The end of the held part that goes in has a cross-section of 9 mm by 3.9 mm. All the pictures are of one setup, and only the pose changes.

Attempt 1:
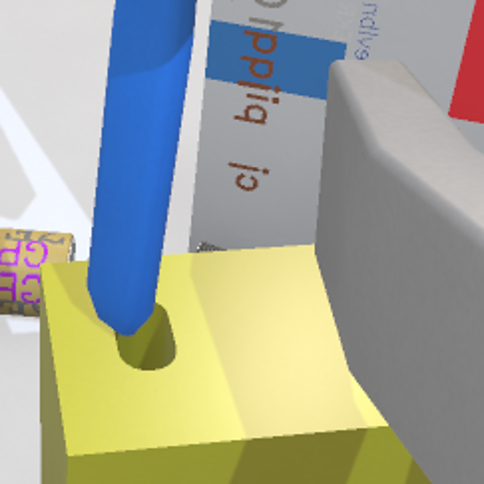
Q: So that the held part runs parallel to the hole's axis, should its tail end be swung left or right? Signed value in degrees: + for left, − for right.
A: 3.0
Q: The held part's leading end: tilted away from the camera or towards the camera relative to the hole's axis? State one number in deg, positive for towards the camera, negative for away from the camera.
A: -0.2

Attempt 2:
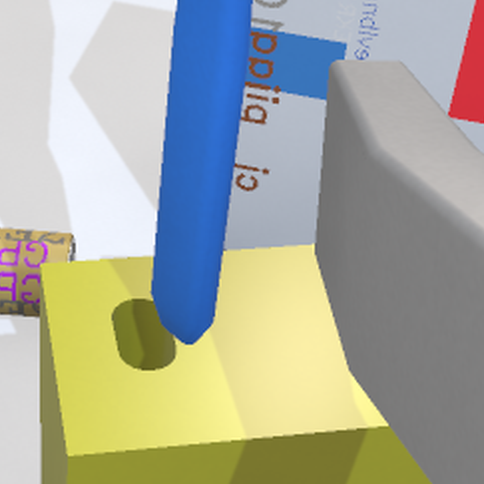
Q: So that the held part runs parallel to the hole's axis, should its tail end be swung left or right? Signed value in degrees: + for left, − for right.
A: 0.6
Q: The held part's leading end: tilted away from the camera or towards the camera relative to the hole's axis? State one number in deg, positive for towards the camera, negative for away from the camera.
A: 0.0

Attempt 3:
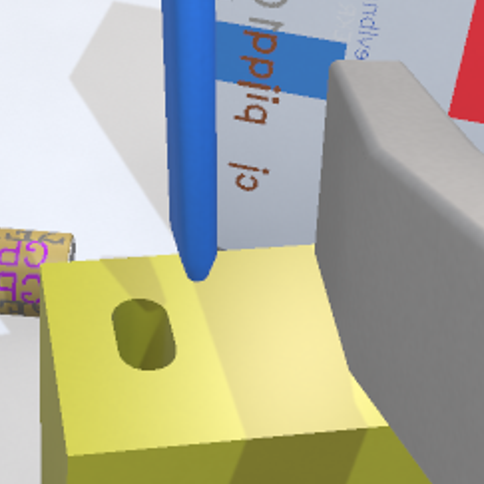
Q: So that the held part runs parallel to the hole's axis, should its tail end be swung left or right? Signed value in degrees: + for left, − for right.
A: -5.3
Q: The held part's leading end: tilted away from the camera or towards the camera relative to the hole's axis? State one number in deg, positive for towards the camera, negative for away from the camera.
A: 0.2

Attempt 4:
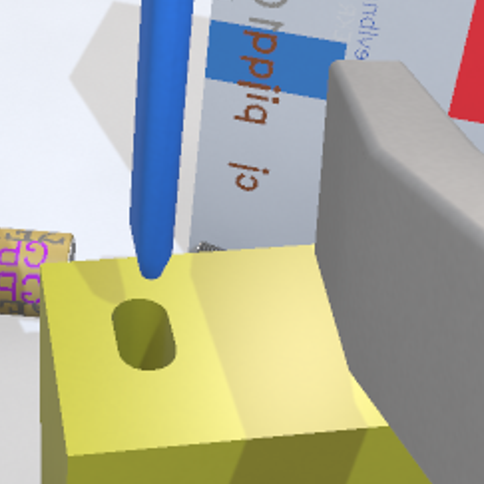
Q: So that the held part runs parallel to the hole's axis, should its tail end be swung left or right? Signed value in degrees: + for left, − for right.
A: 0.0
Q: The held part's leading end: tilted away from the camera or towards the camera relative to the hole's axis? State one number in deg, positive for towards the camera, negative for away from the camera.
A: 0.0

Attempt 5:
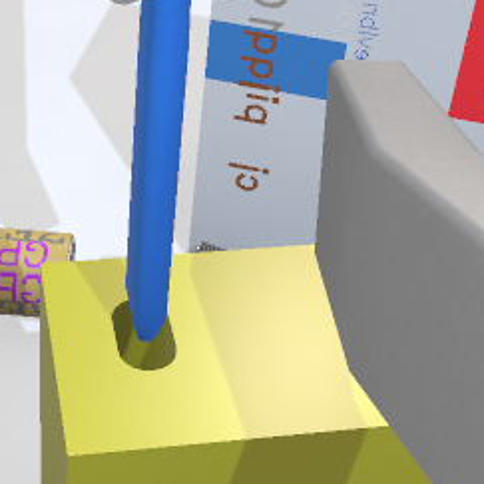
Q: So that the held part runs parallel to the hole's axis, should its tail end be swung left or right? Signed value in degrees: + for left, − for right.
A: 0.0
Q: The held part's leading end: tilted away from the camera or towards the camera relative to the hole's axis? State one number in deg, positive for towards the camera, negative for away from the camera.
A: 0.2

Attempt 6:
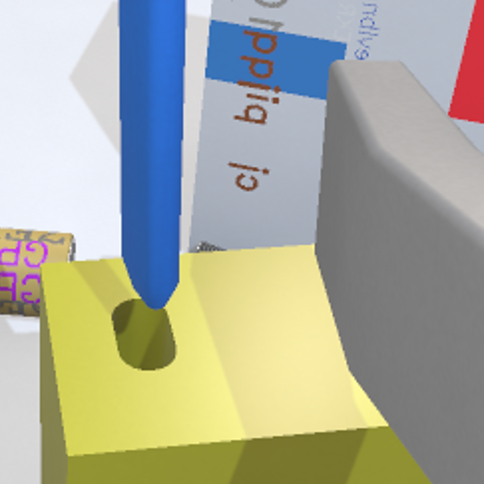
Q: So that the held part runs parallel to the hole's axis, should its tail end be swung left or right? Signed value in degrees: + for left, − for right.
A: -2.7
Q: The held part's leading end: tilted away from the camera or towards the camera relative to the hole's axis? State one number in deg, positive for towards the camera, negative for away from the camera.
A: 0.4
